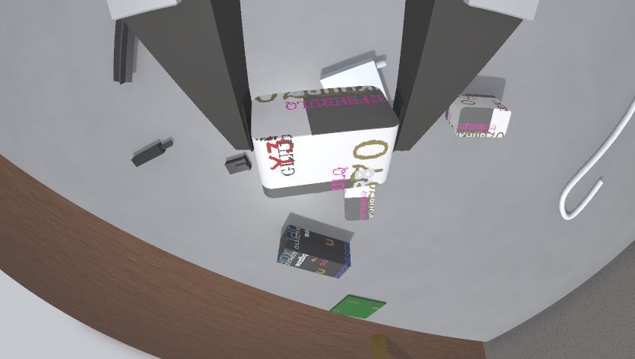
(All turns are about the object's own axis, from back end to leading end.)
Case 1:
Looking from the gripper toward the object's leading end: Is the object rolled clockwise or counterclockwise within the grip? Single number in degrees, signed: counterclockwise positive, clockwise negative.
10
